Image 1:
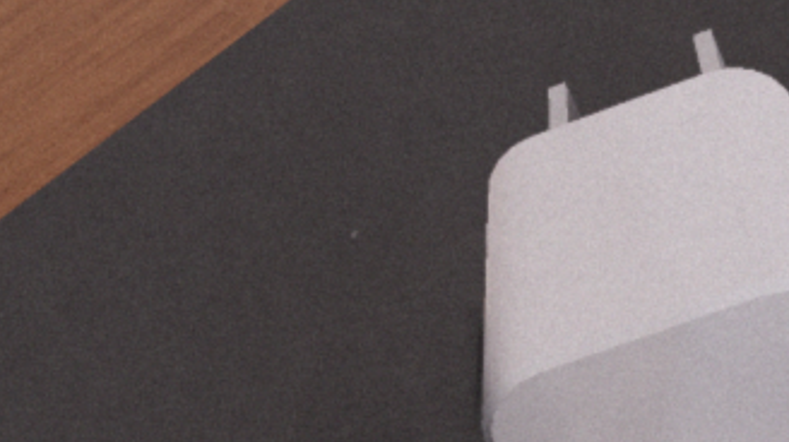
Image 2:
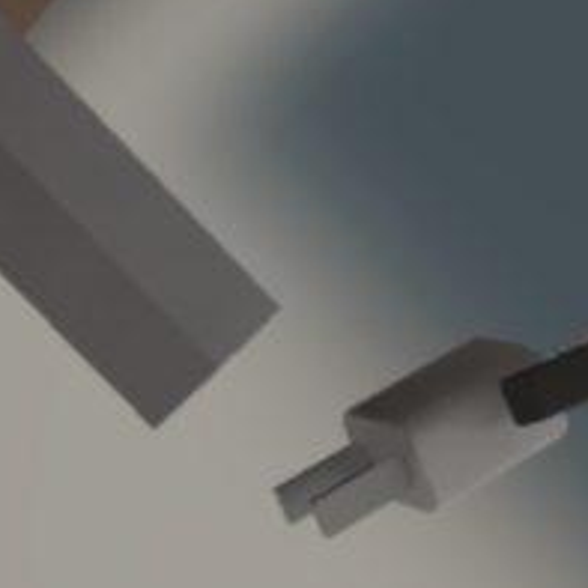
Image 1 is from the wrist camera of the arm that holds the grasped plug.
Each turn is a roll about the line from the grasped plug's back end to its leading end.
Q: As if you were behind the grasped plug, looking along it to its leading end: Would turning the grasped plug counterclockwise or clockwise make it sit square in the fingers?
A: clockwise
